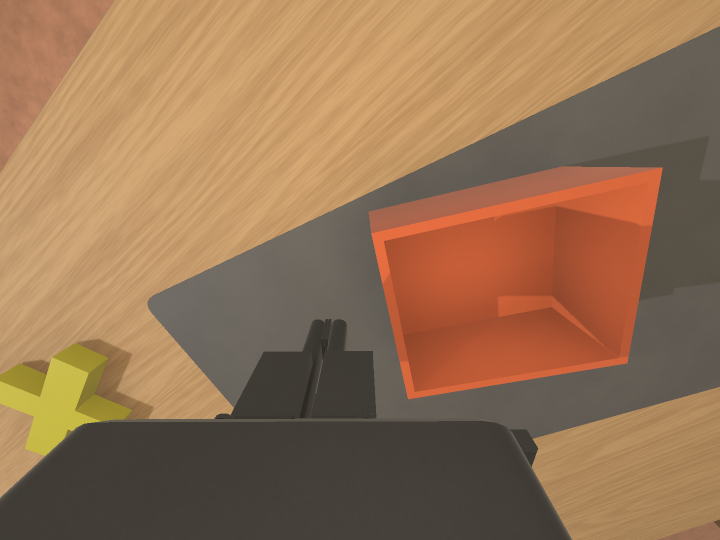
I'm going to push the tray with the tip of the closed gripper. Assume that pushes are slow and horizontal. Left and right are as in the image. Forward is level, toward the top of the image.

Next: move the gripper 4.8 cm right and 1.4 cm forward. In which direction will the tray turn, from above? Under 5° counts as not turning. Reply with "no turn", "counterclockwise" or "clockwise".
no turn

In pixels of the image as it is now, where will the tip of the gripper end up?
(433, 305)

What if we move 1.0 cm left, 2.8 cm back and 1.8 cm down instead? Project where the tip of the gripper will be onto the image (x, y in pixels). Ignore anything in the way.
(317, 353)

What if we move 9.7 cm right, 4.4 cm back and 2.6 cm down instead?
(491, 365)

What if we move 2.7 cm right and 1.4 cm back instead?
(385, 355)

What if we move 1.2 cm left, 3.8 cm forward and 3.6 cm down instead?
(311, 234)

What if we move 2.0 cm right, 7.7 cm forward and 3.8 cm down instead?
(370, 158)

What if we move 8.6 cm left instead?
(150, 330)
